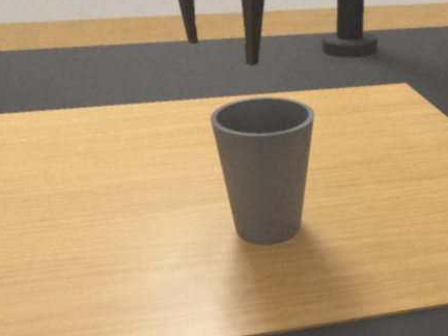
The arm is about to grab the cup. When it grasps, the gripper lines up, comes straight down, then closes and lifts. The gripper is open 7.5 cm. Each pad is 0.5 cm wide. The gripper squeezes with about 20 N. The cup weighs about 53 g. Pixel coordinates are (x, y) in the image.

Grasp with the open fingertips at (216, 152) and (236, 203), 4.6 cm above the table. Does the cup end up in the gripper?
No
